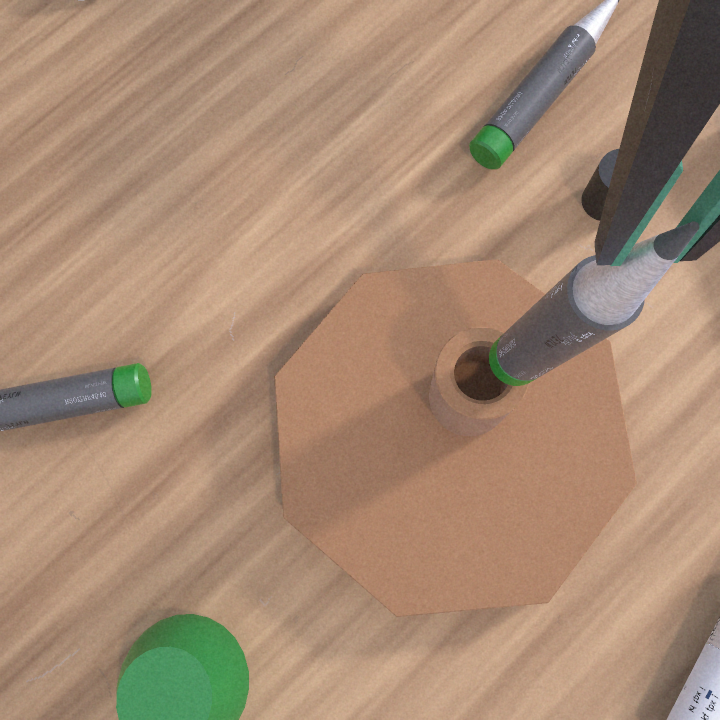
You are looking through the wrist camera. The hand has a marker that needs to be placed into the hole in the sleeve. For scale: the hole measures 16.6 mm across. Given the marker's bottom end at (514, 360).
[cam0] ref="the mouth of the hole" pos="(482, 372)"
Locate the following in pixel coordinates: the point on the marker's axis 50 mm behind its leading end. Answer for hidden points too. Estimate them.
(577, 313)

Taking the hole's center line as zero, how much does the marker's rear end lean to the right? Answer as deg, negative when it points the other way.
6

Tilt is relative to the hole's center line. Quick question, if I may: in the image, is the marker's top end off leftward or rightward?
It is off 6° rightward.

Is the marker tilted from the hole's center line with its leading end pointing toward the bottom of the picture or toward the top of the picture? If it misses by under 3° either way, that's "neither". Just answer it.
neither

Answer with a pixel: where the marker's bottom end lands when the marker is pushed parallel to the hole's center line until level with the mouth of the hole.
(512, 362)

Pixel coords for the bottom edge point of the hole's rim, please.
(483, 399)

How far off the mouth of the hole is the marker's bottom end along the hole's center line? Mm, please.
Hard to tell from nearly end-on: roughly 0 to 9 mm. A side view would settle it.

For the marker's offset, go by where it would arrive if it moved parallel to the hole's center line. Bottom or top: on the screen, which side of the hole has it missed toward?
top
